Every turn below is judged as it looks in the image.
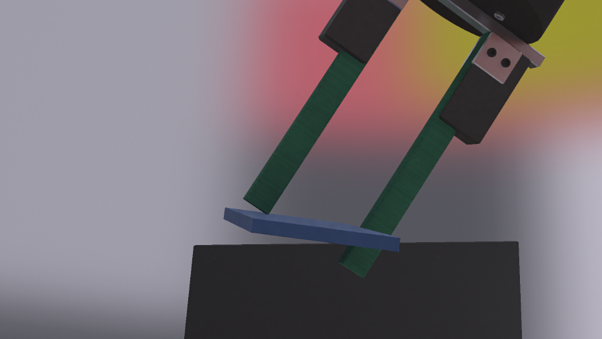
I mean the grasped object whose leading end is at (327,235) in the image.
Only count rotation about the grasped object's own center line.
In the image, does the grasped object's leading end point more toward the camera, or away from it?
Toward
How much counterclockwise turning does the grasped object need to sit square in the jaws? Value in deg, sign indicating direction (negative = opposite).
-25.5
